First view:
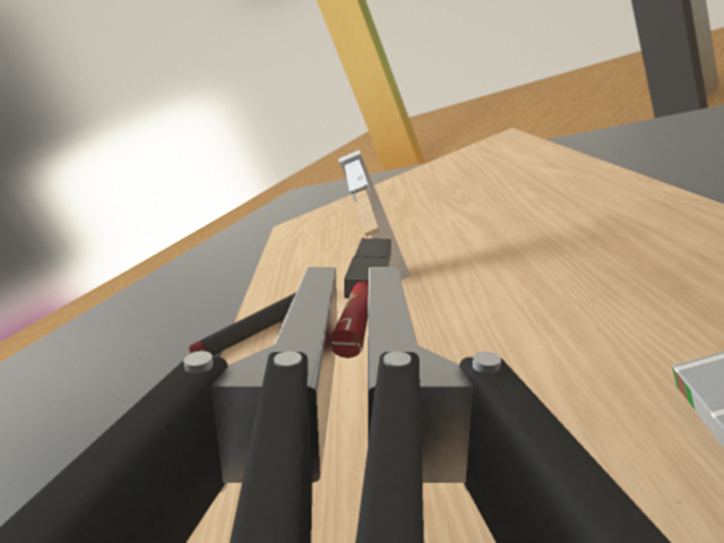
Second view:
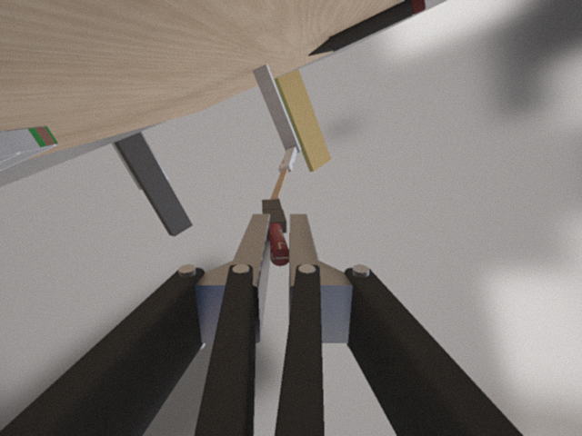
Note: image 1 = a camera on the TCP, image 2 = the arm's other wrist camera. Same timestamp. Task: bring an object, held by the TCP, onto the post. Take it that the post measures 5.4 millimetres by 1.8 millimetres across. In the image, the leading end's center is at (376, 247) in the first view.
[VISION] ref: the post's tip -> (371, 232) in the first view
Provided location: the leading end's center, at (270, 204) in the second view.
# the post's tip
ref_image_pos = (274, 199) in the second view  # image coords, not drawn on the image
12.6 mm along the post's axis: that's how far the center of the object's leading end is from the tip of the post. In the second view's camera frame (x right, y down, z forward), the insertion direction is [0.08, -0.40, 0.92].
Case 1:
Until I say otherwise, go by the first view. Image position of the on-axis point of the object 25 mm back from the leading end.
(367, 276)

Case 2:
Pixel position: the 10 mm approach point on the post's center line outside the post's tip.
(374, 240)

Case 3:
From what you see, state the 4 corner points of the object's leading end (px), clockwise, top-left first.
(361, 237), (391, 238), (391, 256), (361, 255)

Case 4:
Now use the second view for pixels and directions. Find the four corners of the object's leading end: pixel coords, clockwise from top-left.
(261, 199), (279, 198), (279, 209), (261, 210)

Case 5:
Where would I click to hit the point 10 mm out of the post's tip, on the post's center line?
(272, 205)

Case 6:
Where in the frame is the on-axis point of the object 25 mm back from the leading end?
(273, 220)

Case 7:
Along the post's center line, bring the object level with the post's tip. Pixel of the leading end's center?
(273, 197)

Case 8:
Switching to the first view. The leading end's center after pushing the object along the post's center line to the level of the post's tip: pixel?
(373, 236)

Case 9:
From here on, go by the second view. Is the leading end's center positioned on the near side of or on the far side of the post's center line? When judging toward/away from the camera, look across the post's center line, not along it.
near side

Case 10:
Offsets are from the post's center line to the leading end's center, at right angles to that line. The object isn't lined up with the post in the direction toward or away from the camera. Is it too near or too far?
Too near

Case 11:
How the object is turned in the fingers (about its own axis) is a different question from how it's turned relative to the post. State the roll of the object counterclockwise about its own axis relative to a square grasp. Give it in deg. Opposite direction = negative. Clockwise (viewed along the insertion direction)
0

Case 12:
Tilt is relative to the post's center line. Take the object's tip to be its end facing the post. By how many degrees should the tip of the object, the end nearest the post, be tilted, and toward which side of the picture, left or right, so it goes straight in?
9° to the right

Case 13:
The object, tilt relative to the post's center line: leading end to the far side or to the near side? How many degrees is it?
6° to the far side

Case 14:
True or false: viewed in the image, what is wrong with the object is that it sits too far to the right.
False

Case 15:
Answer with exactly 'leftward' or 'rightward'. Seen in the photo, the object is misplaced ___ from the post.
leftward

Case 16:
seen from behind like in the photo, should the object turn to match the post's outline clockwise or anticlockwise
anticlockwise

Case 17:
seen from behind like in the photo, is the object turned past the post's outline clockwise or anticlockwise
clockwise

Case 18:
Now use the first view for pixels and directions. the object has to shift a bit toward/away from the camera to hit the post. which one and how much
toward, 1 mm

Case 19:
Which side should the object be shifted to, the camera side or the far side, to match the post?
The camera side, 1 mm.
